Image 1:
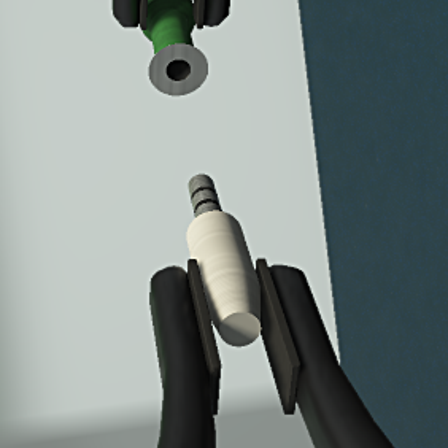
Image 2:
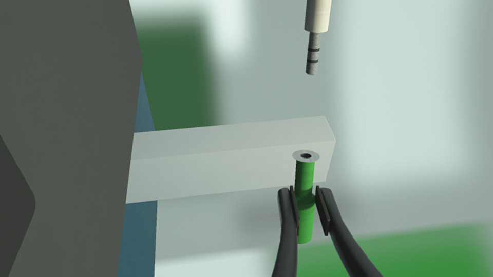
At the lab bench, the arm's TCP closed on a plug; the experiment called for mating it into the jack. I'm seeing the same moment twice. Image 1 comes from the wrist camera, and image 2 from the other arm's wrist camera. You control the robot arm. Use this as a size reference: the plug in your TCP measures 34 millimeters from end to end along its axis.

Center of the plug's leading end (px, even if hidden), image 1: (200, 183)
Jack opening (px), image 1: (178, 70)
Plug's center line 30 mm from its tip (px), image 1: (233, 307)
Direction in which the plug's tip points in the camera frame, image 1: [0.01, -0.41, 0.91]
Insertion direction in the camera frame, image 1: [0.00, -0.54, 0.84]
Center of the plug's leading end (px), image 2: (310, 73)
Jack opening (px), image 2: (305, 155)
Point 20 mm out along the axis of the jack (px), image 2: (310, 100)
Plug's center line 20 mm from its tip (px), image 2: (318, 8)
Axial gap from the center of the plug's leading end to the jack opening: 28.3 mm
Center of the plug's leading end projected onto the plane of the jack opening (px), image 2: (304, 153)
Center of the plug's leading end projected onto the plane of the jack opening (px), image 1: (178, 79)
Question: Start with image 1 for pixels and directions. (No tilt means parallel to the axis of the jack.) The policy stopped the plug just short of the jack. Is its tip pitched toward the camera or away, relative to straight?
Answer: Its tip is pitched away from the camera.
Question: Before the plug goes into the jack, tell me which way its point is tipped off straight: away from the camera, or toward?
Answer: Away
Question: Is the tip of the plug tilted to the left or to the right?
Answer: The tip is tilted to the left.
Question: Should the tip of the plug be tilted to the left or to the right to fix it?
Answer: The tip should be tilted to the right.
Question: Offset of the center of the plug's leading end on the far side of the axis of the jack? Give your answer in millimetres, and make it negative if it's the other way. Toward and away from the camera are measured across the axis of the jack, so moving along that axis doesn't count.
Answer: 1.6
